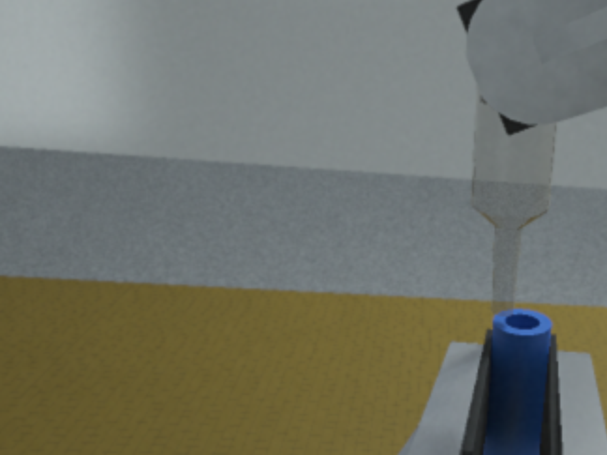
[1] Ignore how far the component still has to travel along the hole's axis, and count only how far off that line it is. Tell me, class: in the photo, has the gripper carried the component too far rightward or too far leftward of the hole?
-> It has carried it too far leftward.
